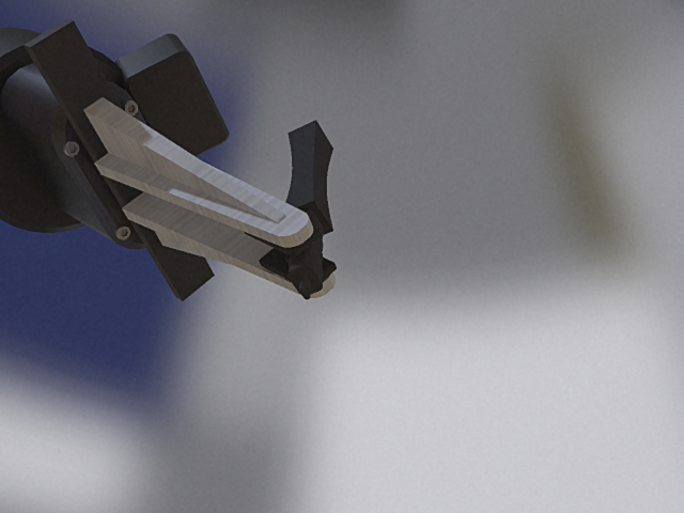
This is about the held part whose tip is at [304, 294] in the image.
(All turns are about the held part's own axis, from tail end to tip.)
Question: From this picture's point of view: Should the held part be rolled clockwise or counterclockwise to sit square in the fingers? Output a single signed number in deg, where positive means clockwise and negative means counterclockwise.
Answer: 9

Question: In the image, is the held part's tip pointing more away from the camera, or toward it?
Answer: Toward
